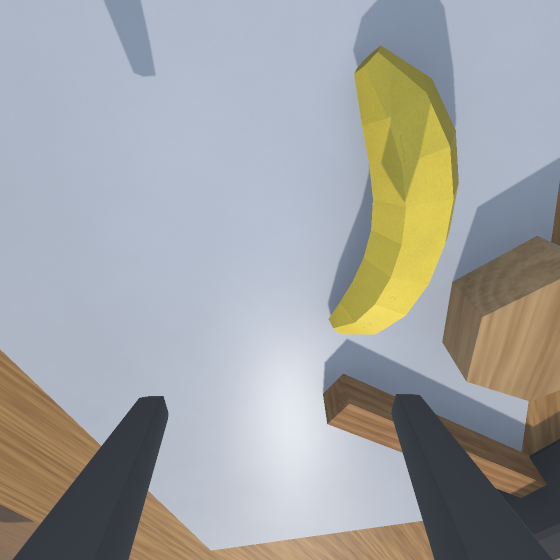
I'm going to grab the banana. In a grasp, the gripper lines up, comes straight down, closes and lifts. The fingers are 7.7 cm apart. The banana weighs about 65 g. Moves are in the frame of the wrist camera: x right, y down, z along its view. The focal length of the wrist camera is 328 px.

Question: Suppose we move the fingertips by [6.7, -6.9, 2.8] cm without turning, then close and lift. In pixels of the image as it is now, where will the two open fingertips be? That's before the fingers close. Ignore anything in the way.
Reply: [346, 216] and [527, 215]

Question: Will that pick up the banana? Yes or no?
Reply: Yes

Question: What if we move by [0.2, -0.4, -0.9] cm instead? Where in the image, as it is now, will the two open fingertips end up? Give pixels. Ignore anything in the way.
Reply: [162, 404] and [410, 402]

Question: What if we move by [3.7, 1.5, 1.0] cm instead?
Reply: [277, 435] and [486, 433]

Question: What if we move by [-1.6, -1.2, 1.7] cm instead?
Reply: [140, 357] and [338, 356]

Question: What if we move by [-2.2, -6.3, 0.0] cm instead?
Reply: [101, 219] and [328, 217]
